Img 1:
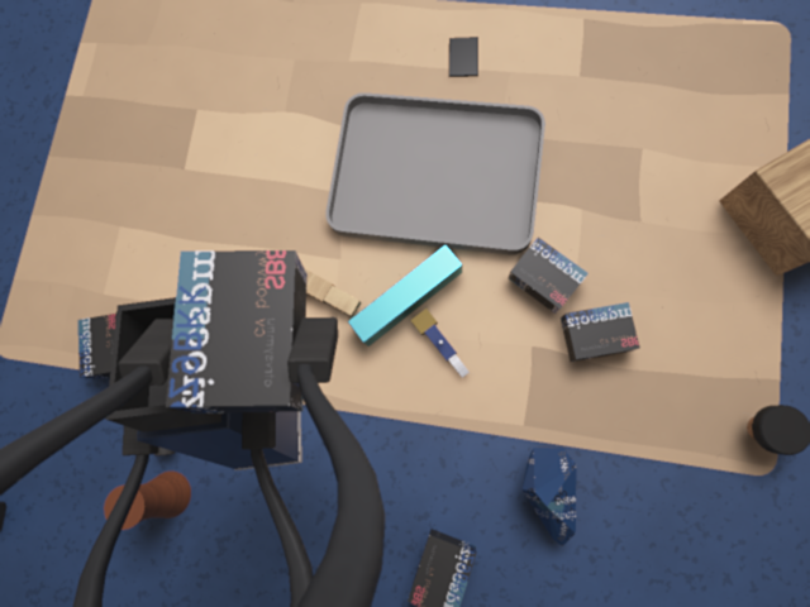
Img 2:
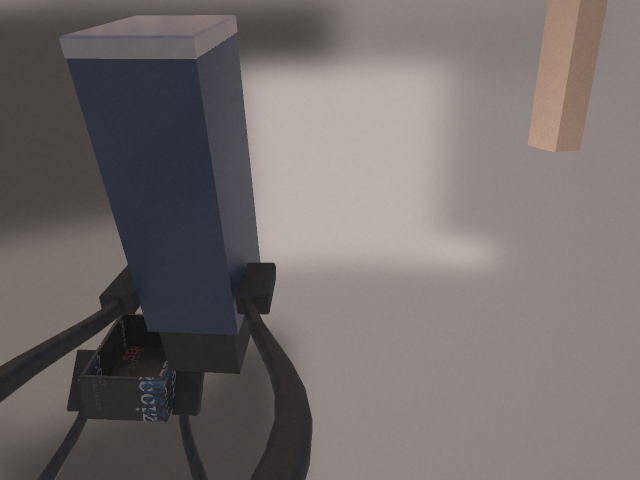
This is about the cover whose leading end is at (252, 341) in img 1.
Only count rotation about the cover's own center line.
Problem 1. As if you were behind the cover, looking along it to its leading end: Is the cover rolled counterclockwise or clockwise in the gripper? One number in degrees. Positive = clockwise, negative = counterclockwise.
0.0
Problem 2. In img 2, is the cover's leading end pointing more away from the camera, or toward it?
toward
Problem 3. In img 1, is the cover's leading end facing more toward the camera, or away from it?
away
